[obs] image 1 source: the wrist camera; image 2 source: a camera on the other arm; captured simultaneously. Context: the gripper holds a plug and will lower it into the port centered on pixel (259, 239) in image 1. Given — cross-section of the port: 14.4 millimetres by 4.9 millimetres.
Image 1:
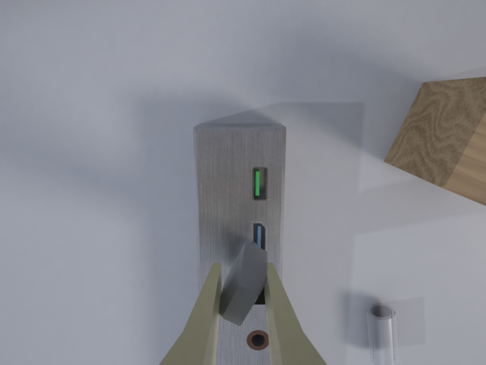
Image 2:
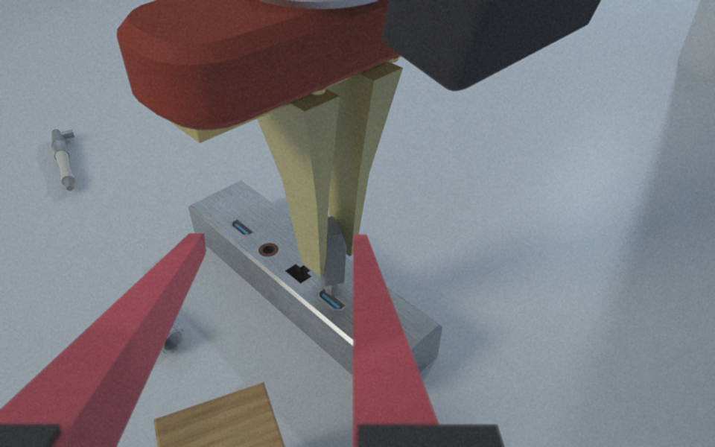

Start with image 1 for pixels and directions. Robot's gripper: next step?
Swing the plug's rear end 5 degrees to the right, pivoting on its tip. Turn it 26 degrees anticlockwise, as seen from its rear end. Shift the plug 5.2 mm to the right and 6.7 mm toward the viewer. Then slide it straight in.
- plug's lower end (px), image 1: [247, 256]
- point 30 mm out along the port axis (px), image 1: [263, 275]
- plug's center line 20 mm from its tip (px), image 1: [243, 281]
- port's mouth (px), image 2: [330, 299]
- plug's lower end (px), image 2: [327, 285]
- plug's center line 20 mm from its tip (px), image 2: [329, 253]
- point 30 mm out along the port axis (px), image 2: [329, 252]
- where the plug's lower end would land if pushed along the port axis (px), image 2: [328, 286]
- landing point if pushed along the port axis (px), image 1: [247, 256]
